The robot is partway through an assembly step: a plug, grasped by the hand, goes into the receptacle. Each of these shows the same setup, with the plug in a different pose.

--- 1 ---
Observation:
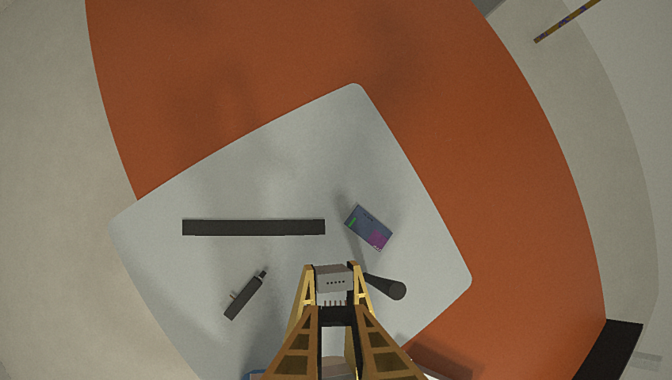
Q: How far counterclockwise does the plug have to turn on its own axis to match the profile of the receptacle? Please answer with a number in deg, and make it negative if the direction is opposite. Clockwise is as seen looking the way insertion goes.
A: 0
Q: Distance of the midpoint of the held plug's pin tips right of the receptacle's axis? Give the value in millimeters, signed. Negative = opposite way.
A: -9.2
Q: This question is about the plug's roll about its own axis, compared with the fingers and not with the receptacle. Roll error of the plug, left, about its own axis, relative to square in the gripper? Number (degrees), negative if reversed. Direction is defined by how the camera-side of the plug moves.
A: 0
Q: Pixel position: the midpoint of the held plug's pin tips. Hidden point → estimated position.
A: [335, 301]

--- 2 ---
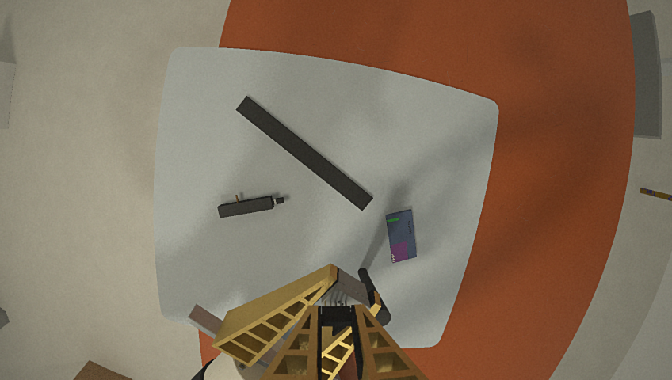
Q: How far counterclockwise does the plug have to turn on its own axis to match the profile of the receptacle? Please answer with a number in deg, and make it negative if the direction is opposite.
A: -38
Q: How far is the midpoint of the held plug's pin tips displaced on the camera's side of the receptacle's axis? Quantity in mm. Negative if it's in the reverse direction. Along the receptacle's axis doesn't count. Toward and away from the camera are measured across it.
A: 4.7
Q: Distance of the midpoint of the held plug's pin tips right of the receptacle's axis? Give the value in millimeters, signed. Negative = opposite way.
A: -5.3
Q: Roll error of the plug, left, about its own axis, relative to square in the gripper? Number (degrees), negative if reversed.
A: 0
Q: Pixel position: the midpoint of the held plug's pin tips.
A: [335, 301]

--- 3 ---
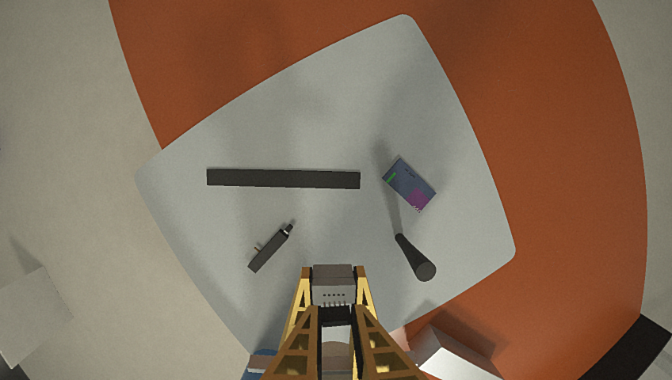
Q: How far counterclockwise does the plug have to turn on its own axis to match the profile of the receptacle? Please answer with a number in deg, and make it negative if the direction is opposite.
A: -3
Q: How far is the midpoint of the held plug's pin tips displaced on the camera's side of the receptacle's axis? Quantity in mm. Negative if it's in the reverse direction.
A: 2.1
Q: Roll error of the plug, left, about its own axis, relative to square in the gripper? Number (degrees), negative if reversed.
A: 3
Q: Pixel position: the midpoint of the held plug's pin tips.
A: [334, 301]

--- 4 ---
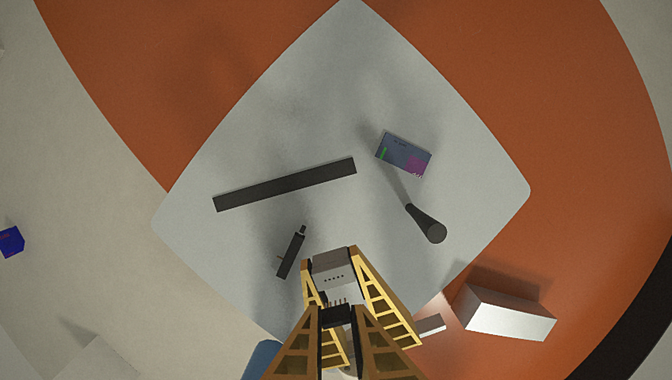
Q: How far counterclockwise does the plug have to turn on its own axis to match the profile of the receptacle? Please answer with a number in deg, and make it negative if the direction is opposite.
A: 0
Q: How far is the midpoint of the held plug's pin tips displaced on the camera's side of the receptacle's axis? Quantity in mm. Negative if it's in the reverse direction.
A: 0.0
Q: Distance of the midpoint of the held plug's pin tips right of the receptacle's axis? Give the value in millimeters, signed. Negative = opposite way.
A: 0.0
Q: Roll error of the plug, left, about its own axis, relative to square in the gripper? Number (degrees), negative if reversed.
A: 18
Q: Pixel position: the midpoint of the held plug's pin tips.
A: [335, 300]

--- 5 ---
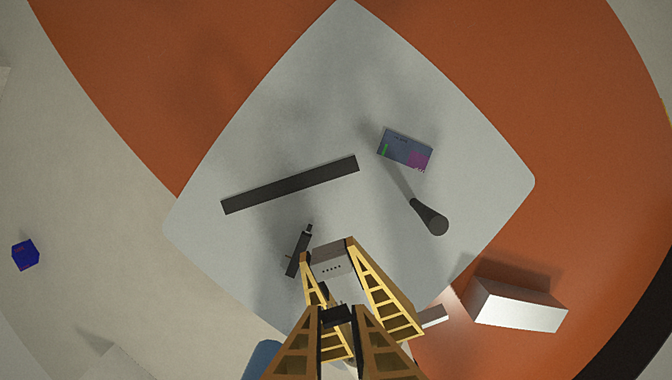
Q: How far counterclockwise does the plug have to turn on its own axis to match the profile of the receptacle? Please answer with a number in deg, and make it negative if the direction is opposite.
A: 7
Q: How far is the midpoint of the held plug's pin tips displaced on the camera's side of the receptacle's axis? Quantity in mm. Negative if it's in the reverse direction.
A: -3.9
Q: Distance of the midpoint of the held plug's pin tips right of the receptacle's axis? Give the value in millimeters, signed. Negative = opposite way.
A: 0.2
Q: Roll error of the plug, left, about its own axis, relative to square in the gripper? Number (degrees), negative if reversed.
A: 14
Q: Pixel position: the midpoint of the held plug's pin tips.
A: [331, 304]
